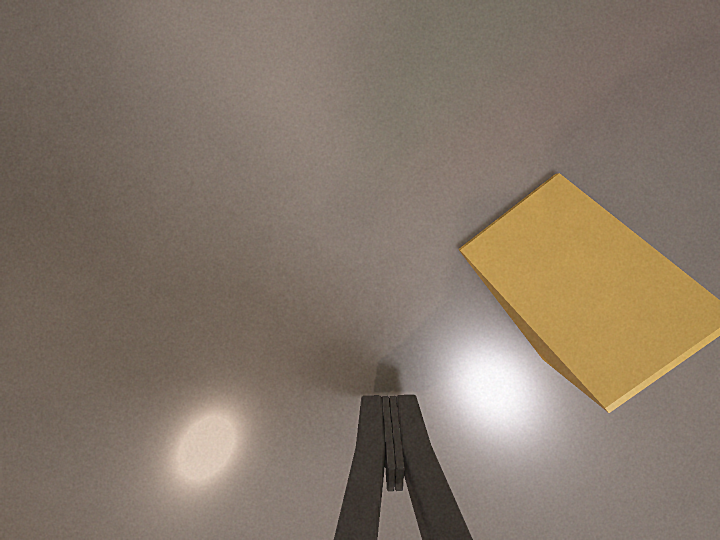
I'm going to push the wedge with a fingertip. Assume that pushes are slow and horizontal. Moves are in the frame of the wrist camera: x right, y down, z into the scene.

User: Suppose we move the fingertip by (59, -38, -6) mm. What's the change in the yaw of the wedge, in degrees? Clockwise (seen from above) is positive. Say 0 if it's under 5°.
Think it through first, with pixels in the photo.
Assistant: The push goes from (388, 406) to (555, 303).
In the photo, it goes mostly right.
The center of mass is at (581, 294). Projected to the push's height, it's at (575, 292).
The push's line passes through the center of mass.
Pushing right, through the center of mass, slides it with almost no turn.
Answer: 0
